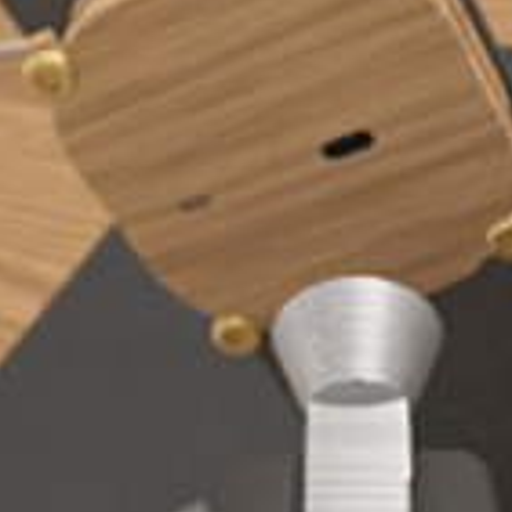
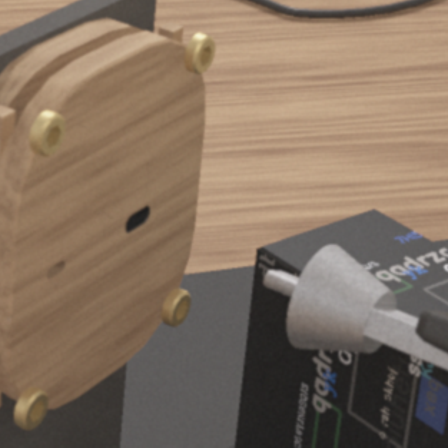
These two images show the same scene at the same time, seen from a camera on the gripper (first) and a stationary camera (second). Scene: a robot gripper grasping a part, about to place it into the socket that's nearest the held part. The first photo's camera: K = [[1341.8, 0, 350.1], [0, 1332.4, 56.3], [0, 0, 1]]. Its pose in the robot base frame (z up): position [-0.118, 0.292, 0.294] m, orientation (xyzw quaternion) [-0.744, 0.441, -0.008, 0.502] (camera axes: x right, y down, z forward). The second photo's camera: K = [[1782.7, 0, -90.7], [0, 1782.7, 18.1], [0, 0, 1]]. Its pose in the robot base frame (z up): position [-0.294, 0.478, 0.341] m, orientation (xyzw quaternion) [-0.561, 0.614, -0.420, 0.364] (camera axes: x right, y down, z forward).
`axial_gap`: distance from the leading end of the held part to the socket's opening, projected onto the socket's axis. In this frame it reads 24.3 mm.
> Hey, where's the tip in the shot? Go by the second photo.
x=272, y=278
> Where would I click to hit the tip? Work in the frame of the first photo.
x=357, y=286
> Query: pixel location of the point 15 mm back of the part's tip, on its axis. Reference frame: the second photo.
x=362, y=315
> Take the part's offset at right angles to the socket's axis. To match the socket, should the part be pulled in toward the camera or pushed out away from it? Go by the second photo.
Pulled in
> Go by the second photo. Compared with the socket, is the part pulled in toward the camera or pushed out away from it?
Pushed out
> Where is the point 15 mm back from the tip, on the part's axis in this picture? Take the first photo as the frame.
x=357, y=392
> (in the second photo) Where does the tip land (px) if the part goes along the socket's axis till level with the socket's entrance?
x=139, y=224
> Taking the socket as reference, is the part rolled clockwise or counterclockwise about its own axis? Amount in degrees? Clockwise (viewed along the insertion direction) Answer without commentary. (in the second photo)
26° clockwise
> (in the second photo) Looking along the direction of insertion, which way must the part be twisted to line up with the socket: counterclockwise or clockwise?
counterclockwise
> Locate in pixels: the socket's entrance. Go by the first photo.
x=348, y=145
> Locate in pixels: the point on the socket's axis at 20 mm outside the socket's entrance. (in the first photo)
x=347, y=255
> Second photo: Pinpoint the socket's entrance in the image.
x=137, y=219
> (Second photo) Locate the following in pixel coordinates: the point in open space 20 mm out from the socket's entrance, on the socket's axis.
x=247, y=263
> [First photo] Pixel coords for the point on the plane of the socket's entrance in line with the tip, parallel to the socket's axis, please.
x=356, y=150
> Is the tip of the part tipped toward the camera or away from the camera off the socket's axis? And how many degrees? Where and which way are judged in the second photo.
0°
